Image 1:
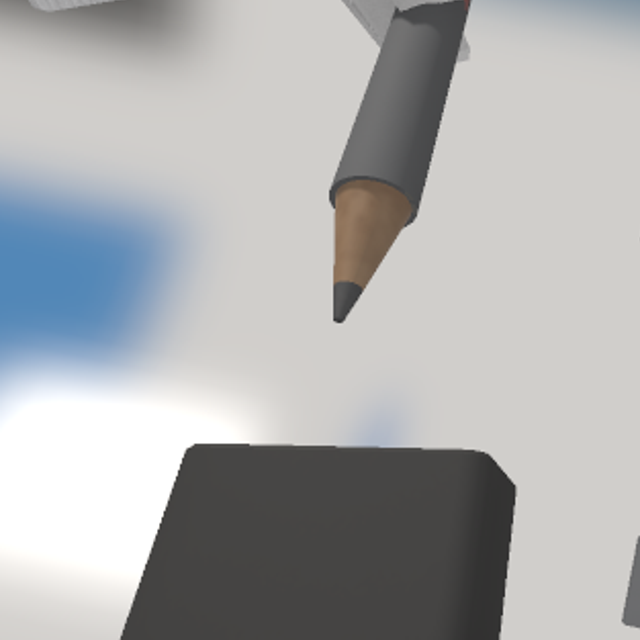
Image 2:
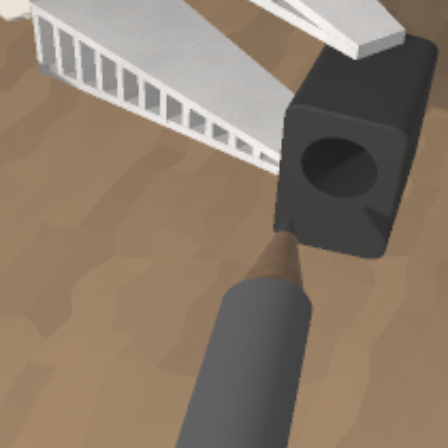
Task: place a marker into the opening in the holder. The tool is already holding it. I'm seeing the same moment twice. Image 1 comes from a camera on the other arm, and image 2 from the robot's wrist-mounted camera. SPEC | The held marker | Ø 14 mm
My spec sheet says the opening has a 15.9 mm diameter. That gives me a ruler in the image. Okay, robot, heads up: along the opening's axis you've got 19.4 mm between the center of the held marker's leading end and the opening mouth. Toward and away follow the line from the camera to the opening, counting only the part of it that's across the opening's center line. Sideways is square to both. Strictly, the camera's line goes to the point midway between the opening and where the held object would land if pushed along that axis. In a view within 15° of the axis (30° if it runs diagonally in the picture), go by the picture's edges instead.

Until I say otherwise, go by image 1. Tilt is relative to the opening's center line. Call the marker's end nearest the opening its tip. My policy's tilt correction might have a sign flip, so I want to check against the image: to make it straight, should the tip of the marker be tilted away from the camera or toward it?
The tip should be tilted away from the camera.
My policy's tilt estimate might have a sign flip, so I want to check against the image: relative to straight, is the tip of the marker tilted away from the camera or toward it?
The tip is tilted toward the camera.
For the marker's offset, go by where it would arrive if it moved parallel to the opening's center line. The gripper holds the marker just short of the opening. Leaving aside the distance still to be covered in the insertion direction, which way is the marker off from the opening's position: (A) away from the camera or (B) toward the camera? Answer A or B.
B
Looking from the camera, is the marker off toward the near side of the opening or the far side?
Near side
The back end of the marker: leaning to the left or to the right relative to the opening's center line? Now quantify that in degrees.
Right, 2 deg
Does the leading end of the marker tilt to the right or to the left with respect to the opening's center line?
Left
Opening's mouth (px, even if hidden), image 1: (324, 465)
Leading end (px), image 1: (338, 320)
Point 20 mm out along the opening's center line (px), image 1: (358, 327)
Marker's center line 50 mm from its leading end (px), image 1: (408, 90)
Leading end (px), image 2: (289, 219)
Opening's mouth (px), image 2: (339, 168)
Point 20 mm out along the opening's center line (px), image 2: (311, 231)
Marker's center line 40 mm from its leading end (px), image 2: (244, 402)
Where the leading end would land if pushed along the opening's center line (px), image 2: (319, 159)
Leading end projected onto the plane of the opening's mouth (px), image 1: (302, 458)
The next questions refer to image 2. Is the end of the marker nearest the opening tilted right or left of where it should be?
left
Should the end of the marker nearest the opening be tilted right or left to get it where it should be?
right
